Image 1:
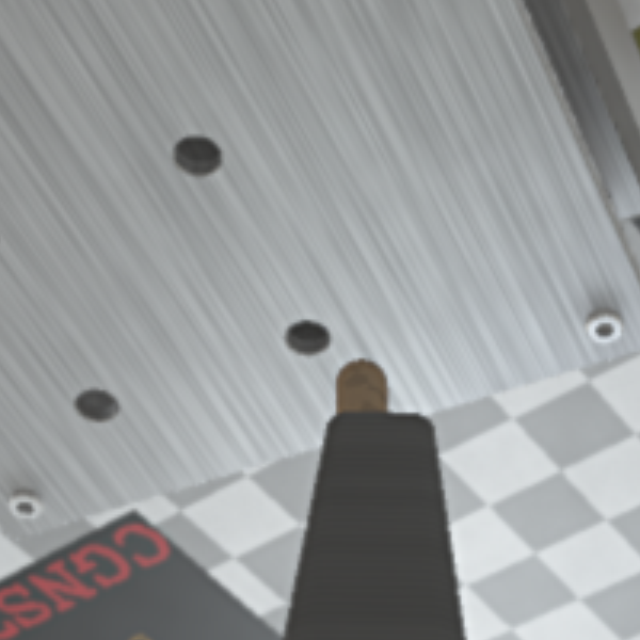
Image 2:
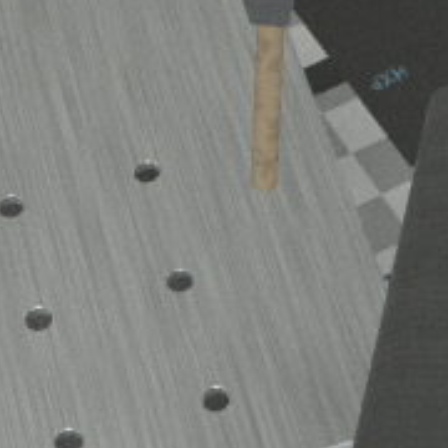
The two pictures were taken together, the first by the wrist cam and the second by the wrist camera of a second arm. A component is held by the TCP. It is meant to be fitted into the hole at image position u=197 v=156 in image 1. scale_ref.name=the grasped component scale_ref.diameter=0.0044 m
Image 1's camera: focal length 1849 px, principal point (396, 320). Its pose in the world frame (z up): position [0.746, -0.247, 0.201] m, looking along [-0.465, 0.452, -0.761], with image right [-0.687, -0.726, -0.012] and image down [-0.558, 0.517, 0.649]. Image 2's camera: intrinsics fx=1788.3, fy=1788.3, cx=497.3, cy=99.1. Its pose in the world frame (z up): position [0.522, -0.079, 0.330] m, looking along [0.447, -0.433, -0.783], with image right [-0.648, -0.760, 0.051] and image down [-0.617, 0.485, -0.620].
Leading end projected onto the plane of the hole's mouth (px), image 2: (272, 288)
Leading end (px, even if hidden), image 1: (361, 380)
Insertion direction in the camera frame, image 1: [0.01, -0.65, 0.76]
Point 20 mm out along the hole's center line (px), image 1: (176, 286)
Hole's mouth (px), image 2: (179, 280)
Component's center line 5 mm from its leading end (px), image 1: (362, 403)

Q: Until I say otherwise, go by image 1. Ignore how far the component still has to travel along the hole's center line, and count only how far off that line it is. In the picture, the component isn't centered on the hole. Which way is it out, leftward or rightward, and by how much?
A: Rightward, 16.8 mm

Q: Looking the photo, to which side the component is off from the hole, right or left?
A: Right
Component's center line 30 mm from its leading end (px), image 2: (270, 30)
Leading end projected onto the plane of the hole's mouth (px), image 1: (370, 160)

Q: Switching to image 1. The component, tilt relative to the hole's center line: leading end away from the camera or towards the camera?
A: Away
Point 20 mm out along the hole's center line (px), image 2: (169, 217)
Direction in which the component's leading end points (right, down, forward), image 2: [-0.10, 0.85, 0.52]
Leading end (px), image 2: (263, 186)

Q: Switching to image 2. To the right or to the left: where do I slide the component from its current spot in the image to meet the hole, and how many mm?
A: To the left, 16.3 mm

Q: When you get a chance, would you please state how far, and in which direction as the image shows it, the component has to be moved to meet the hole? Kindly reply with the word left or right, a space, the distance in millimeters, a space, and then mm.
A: left 16.3 mm
